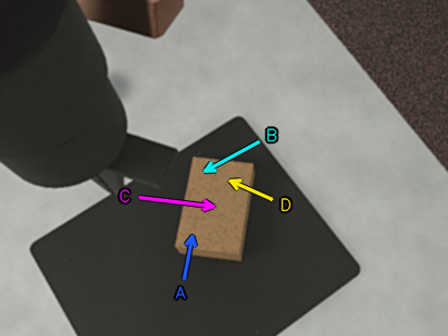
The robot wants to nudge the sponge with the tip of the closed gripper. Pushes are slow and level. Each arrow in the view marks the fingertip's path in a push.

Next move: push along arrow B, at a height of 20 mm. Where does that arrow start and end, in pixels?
From [258, 142] to [205, 170]

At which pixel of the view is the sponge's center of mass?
[216, 208]

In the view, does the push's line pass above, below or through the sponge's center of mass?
Above it

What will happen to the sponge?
It slides, and turns counterclockwise by about 15° (seen from above).
